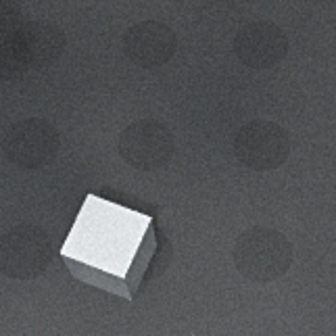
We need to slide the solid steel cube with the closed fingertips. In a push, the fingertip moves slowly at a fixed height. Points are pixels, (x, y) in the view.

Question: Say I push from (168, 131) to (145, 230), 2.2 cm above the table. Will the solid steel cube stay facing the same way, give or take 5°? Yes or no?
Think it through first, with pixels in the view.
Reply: In the view, it goes mostly down.
The center of mass is at (111, 249). Projected to the push's height, it's at (108, 241).
The push's line passes right of the center of mass.
Pushing down, right of the center of mass, turns it clockwise.
Answer: No
